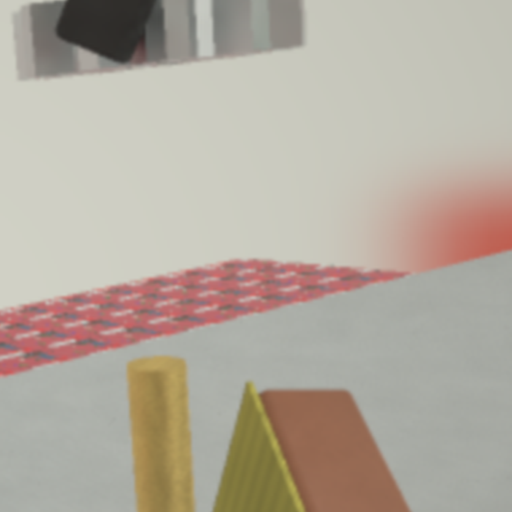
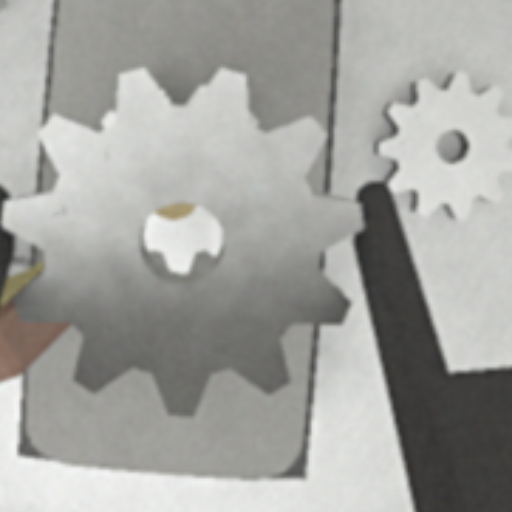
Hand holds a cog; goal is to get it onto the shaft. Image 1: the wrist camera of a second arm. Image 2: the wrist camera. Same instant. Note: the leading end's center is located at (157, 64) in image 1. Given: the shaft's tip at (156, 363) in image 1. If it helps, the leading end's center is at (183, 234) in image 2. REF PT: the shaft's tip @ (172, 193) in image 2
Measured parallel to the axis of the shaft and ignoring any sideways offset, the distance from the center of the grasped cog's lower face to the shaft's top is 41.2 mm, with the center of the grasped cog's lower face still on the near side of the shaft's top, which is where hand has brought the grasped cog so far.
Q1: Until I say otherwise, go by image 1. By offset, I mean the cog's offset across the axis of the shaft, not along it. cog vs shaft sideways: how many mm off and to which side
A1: 2.8 mm, right
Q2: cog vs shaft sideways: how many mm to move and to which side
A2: 2.8 mm, left
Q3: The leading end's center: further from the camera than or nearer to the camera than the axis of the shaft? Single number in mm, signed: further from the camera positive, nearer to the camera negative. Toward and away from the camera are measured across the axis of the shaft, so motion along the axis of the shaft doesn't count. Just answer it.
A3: 1.7
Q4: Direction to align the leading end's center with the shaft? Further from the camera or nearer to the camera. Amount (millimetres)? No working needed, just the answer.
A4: 1.7 mm nearer
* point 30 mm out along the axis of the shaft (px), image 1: (141, 150)
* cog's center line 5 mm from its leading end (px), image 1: (155, 26)
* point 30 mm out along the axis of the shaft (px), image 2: (165, 208)
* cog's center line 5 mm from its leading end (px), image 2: (182, 239)
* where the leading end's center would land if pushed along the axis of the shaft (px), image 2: (188, 207)
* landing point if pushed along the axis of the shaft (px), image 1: (176, 359)
